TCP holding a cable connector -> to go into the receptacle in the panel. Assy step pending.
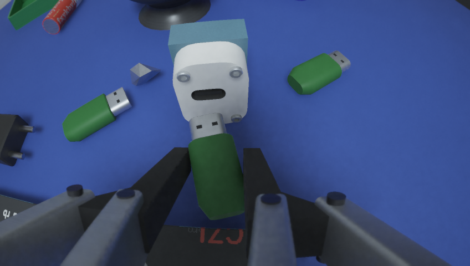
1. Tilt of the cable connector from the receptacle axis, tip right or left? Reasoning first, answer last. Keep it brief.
Tip at [205, 119]
30 mm back along its center line: [219, 181]
If it were straight, that would be at [208, 183]
The difference has a component of 11.1 px right
At about 2.53 px/mm, that's 11.1 / 2.53 = 4.4 mm
Its tail end leans asin(4.4 / 30) = 8° that way, so its tip points left
So: left

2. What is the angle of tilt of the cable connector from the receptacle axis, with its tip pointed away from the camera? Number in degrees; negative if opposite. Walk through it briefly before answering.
If it were straight, the cable connector would be seen about 57° from end-on
It's seen about 57° from end-on
Its tail end leans 57 - 57 = 0°
So: 0

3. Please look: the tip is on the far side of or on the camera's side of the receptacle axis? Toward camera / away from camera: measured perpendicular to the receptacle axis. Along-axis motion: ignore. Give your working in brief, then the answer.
Tip at [205, 119], receptacle at [208, 94]
Gap along the axis ≈ 9.2 mm
Pushed straight in, it lands at [205, 102]
Its miss has a component of 8.0 px away from the camera
Scale that way ≈ 1.31 px/mm
Offset = 8.0 / 1.31 = 6.1 mm
So: far side
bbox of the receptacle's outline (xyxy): [191, 88, 225, 100]
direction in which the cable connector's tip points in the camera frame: [-0.23, -0.85, 0.48]
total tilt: 8 deg
